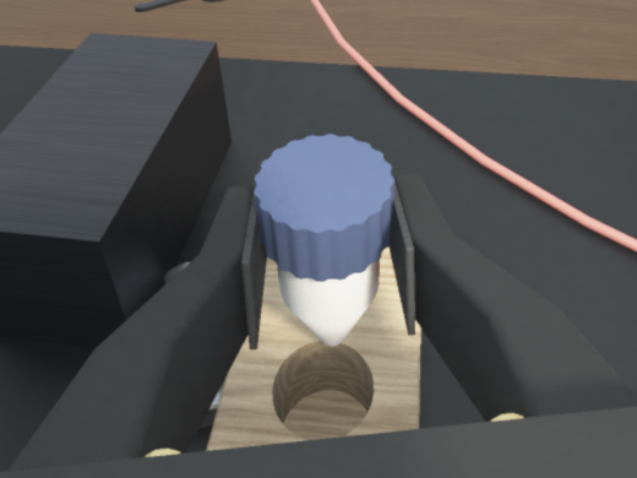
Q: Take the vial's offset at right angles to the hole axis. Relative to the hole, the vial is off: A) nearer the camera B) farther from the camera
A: B
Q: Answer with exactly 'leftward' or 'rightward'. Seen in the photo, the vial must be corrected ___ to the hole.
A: leftward
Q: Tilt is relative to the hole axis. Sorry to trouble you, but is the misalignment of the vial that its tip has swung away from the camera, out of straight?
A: No
